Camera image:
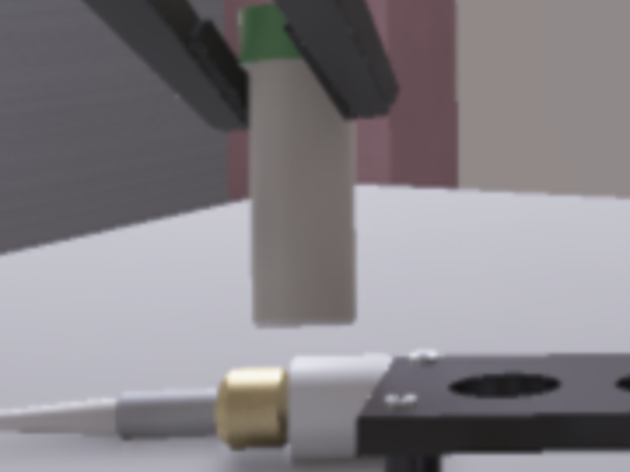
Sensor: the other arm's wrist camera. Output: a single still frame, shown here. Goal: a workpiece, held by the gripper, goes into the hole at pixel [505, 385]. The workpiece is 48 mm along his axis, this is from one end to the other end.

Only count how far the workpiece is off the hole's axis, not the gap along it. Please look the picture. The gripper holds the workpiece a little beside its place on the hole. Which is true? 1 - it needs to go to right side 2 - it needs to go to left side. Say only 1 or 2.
1
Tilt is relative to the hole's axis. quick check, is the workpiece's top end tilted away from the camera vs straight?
yes
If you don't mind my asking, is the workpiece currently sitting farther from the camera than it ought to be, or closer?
farther
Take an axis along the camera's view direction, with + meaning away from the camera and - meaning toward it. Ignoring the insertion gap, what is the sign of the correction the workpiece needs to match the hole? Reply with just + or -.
-
